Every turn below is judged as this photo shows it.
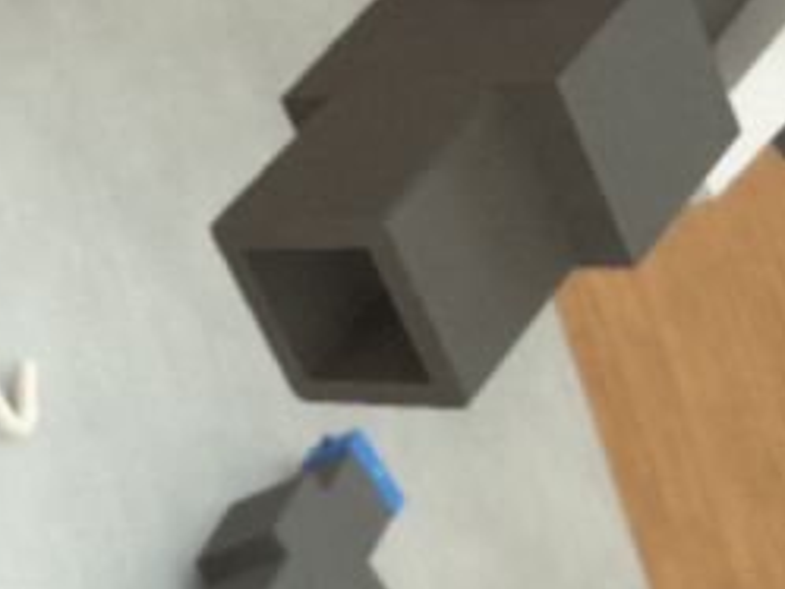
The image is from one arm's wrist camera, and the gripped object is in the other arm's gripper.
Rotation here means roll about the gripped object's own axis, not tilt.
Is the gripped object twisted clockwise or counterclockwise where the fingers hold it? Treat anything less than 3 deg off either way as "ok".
Clockwise
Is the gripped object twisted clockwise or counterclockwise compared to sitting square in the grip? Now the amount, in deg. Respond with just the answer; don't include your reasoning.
Clockwise, 16 deg
